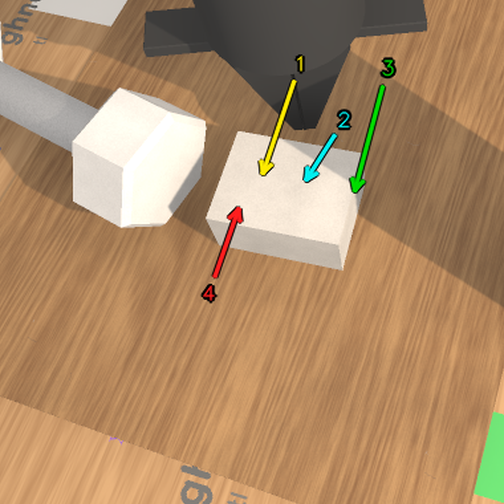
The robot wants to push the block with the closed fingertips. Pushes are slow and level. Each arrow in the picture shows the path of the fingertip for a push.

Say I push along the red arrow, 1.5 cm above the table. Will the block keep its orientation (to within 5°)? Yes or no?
No
